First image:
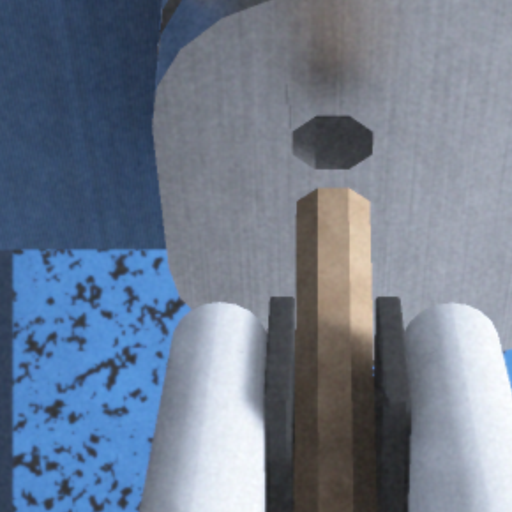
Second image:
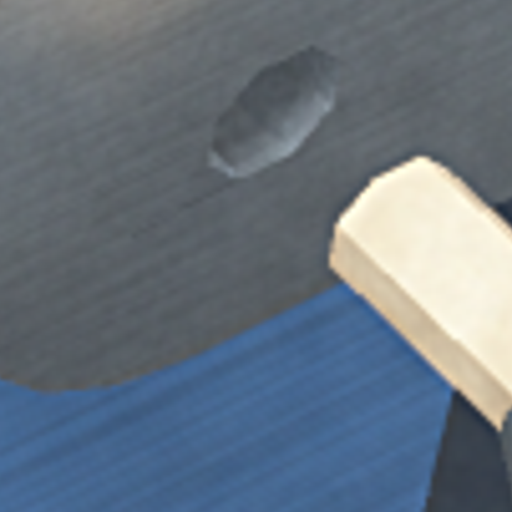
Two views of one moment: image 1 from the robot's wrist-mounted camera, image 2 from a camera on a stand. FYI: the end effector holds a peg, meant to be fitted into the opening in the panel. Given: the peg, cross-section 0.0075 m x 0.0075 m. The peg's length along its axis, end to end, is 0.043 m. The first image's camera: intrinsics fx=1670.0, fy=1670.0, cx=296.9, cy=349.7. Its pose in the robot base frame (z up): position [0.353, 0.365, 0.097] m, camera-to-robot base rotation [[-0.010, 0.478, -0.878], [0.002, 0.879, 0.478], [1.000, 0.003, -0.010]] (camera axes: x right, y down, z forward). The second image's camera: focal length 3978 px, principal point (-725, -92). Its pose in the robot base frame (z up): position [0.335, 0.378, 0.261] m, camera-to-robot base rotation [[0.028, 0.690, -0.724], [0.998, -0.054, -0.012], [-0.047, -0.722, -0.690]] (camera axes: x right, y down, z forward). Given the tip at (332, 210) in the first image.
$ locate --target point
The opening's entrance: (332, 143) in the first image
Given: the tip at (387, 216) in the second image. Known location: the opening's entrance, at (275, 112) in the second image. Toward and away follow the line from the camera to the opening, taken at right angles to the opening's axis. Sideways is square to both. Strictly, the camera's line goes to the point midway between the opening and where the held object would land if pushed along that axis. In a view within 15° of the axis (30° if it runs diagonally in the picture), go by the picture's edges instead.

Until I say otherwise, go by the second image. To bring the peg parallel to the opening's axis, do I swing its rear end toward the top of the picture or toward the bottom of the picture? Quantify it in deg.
0 degrees
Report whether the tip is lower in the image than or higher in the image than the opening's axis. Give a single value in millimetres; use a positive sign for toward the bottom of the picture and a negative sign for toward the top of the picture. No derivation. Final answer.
-0.2
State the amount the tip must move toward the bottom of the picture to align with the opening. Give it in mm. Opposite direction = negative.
0.2
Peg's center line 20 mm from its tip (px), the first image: (334, 373)
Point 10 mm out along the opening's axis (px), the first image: (332, 217)
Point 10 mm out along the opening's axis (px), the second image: (397, 229)
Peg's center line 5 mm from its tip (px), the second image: (451, 276)
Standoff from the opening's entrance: 9.0 mm
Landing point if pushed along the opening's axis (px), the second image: (278, 111)
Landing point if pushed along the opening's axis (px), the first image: (332, 144)
